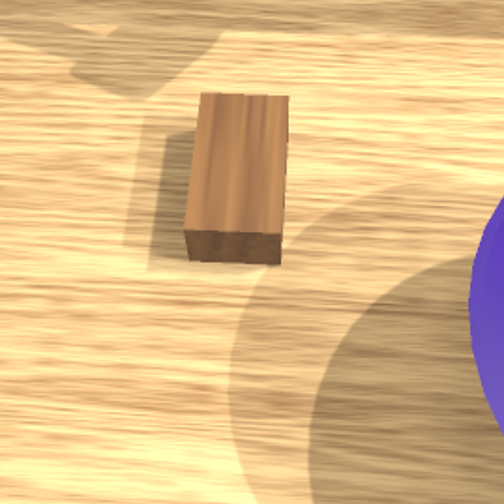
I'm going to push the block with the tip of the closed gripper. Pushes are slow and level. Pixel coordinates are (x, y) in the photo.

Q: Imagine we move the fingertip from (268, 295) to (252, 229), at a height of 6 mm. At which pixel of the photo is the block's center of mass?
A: (240, 177)

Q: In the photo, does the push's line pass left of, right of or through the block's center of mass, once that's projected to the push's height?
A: Through it

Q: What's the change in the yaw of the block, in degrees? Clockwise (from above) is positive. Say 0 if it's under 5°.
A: 0
